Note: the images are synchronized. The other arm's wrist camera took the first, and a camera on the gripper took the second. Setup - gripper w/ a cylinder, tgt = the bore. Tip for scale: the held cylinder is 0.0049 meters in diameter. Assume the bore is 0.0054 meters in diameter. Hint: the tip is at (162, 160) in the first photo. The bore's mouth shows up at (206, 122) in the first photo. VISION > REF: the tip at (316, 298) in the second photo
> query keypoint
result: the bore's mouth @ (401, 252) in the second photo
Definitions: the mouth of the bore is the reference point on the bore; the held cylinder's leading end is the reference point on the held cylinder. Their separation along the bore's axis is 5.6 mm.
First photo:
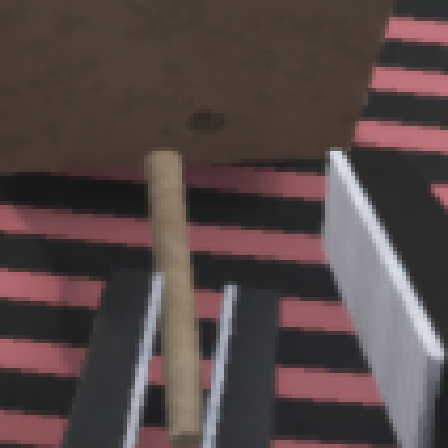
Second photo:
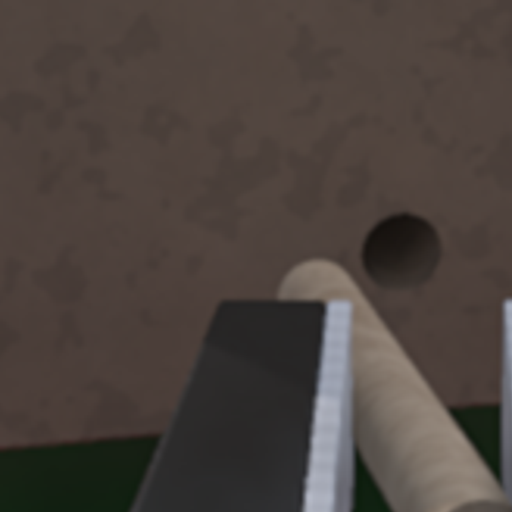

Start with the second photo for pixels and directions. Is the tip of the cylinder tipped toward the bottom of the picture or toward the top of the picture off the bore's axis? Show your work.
Tip at (316, 298)
30 mm back along its center line: (418, 456)
If it were straight, that would be at (428, 493)
The difference has a component of 37.5 px toward the top of the picture
At about 18.26 px/mm, that's 37.5 / 18.26 = 2.1 mm
Its rear end leans asin(2.1 / 30) = 4° that way, so its tip points toward the bottom of the picture
=> down
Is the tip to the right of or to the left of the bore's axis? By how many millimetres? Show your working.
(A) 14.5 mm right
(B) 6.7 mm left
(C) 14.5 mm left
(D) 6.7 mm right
Tip at (316, 298), bore at (401, 252)
Gap along the axis ≈ 5.6 mm
Pushed straight in, it lands at (300, 269)
Its miss has a component of 101.7 px to the left
Scale that way ≈ 15.2 px/mm
Offset = 101.7 / 15.2 = 6.7 mm
=> B
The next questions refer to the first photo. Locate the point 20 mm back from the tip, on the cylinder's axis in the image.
(174, 282)
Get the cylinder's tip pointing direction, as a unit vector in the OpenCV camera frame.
[-0.04, -0.79, 0.62]
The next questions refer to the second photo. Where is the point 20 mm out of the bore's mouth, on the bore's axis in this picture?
(479, 360)
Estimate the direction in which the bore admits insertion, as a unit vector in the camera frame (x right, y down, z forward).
[-0.23, -0.31, 0.92]
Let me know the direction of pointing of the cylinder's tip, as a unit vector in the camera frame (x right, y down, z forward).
[-0.21, -0.25, 0.95]
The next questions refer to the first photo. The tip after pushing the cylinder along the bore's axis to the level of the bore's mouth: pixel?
(159, 127)
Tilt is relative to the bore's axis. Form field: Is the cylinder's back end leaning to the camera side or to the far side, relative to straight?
The back end leans 4° to the camera side.
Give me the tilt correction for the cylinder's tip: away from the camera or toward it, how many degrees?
Toward the camera, 4°
